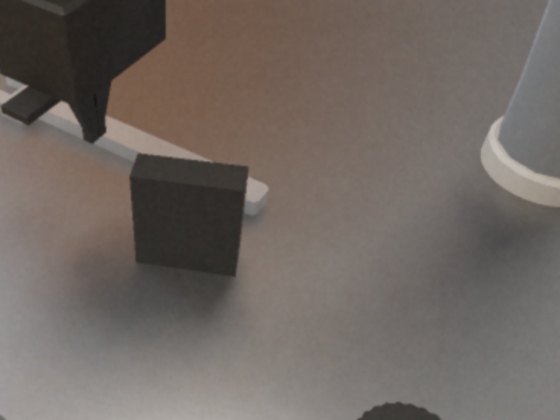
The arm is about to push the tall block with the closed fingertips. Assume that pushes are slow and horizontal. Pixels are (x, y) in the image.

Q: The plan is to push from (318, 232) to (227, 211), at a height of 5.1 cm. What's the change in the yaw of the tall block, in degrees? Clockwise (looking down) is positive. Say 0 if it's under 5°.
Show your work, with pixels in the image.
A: In the image, it goes mostly left.
The center of mass is at (188, 217). Projected to the push's height, it's at (189, 202).
The push's line passes through the center of mass.
Pushing left, through the center of mass, slides it with almost no turn.
Answer: 0
